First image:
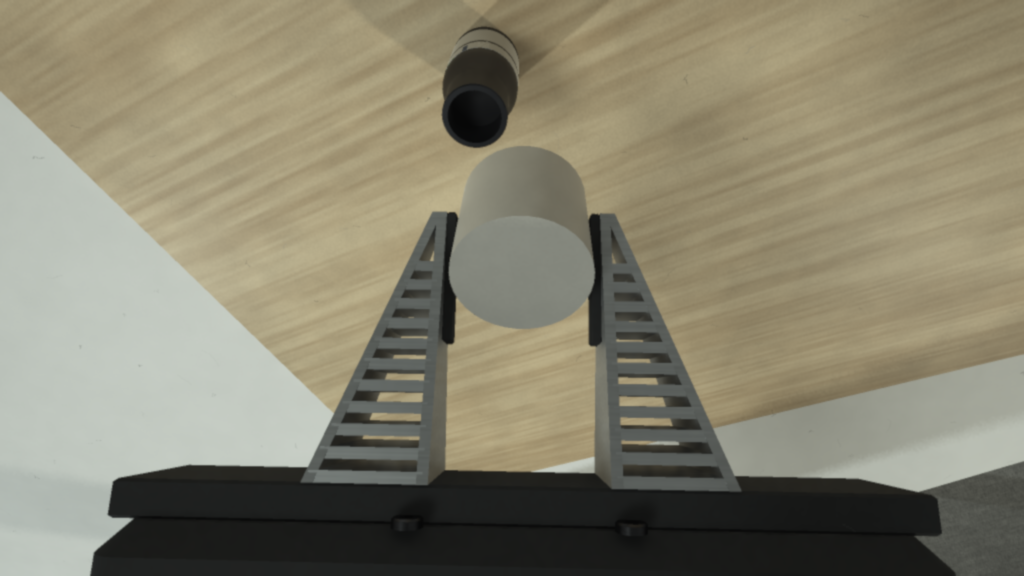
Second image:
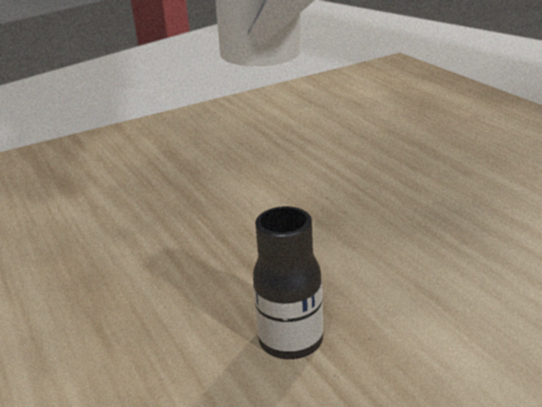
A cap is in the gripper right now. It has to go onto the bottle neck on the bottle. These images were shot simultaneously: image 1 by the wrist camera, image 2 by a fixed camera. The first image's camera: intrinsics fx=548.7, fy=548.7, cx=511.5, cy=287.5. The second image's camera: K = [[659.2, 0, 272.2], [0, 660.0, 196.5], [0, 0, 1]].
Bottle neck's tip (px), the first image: [474, 117]
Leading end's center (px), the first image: [524, 201]
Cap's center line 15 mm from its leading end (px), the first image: [522, 244]
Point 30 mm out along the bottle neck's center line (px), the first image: [465, 165]
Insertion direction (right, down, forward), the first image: [0.02, -0.63, 0.78]
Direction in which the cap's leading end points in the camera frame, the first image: [0.04, -0.65, 0.76]
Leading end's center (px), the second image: [260, 53]
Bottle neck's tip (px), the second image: [283, 220]
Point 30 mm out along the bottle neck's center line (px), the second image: [278, 136]
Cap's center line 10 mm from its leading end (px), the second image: [258, 20]
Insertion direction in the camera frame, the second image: [0.06, 0.87, 0.49]
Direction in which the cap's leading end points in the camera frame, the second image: [0.03, 0.86, 0.50]
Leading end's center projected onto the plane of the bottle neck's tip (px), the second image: [270, 199]
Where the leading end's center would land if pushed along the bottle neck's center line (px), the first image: [525, 107]

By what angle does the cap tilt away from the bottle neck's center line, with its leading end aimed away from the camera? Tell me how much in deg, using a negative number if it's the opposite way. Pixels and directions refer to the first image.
-1.6

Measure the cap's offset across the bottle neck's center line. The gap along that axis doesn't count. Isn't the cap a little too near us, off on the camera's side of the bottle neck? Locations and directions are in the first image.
Yes

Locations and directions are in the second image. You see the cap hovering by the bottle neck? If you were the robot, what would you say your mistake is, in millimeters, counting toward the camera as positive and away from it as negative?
-14.2 mm

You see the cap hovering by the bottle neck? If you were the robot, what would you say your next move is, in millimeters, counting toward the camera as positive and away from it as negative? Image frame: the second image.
+14.2 mm
